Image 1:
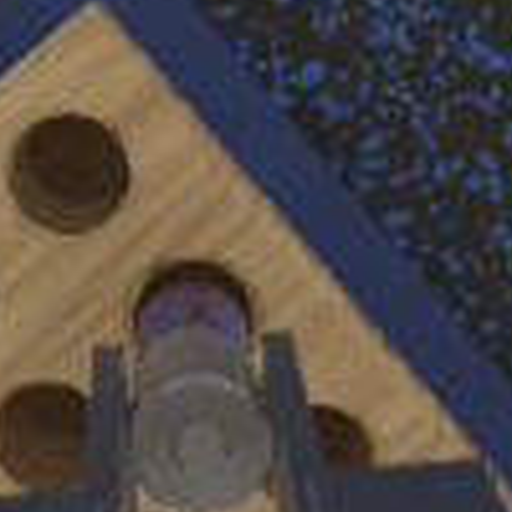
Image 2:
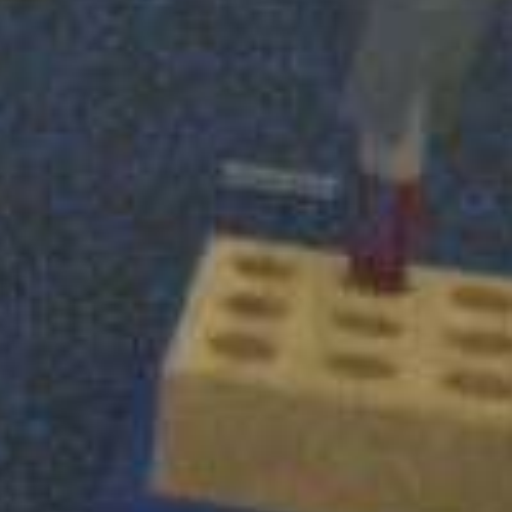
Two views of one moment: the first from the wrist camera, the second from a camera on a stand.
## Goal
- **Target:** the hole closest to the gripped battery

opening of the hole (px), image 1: x=193, y=322
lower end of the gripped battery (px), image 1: x=191, y=333
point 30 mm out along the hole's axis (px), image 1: x=199, y=382
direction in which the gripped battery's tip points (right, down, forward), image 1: [0.04, -0.13, 0.99]
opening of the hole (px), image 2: x=374, y=281
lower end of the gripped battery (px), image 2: x=377, y=274
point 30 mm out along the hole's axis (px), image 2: x=389, y=165
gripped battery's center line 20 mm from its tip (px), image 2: x=386, y=196
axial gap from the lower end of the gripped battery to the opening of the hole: 2 mm
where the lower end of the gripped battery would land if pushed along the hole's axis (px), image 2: x=376, y=283
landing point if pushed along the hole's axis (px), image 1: x=190, y=329

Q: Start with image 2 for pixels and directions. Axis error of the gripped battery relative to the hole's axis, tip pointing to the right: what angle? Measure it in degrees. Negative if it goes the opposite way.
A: 0

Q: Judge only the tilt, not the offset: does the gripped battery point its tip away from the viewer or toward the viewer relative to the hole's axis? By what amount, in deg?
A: toward, 1°
